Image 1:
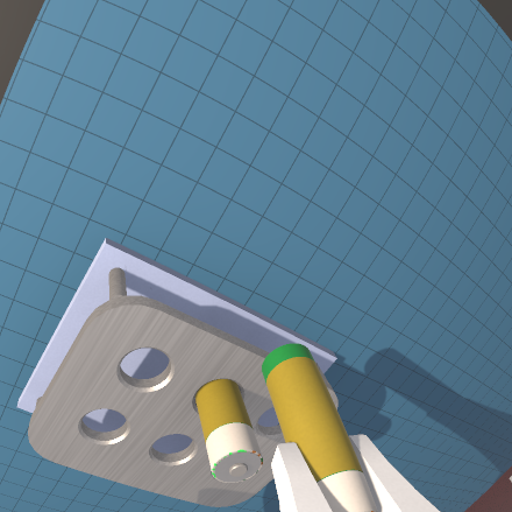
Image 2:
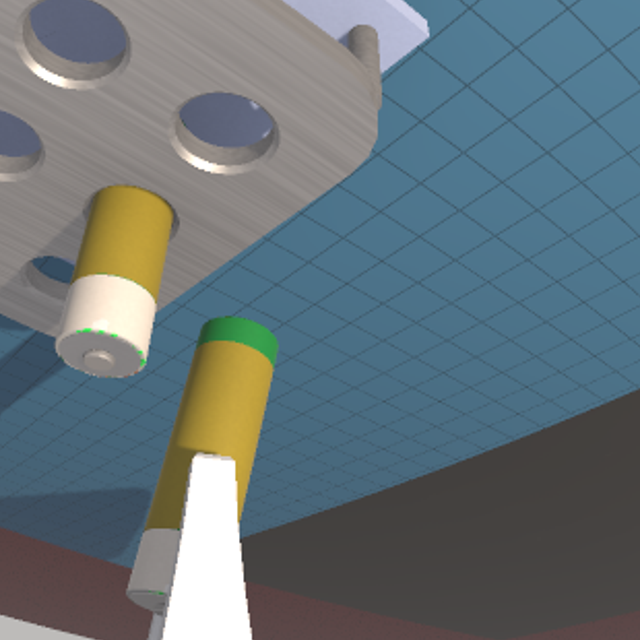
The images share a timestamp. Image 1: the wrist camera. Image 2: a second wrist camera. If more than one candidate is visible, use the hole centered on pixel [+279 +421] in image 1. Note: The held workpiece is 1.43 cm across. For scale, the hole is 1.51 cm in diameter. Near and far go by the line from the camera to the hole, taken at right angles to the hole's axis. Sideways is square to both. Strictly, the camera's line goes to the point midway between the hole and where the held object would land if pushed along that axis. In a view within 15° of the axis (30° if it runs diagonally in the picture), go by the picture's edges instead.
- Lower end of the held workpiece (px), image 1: (286, 362)
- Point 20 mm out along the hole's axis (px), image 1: (296, 466)
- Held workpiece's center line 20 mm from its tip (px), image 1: (309, 419)
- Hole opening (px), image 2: (60, 282)
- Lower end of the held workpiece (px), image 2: (239, 338)
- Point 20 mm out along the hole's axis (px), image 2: (37, 370)
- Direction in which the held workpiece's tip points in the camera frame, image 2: [0.24, -0.81, 0.54]
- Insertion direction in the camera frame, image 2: [0.13, -0.83, 0.54]
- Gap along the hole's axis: 11.6 mm
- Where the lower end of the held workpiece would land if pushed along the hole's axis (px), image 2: (245, 286)
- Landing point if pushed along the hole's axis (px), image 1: (273, 337)
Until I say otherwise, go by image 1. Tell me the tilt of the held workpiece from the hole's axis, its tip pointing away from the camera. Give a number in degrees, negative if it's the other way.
-5
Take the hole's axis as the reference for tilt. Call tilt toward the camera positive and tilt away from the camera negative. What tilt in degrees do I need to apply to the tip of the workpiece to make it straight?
-5°
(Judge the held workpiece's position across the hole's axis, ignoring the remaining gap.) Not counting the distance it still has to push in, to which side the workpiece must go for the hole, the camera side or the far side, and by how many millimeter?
To the far side, 35.3 mm.
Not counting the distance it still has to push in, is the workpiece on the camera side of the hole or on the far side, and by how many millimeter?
On the camera side, 35.3 mm.
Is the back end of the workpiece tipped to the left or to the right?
left
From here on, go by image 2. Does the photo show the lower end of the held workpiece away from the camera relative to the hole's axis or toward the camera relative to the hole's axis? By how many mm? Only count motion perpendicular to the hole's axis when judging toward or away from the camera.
Toward, 10.6 mm
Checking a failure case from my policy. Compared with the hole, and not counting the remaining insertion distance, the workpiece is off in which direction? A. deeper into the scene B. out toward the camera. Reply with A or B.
B
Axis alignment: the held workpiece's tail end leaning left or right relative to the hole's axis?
Left
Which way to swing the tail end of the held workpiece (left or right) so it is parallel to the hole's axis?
Right
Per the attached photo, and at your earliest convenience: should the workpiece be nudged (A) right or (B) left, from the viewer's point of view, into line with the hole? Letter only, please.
B
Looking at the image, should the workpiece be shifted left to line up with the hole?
Yes
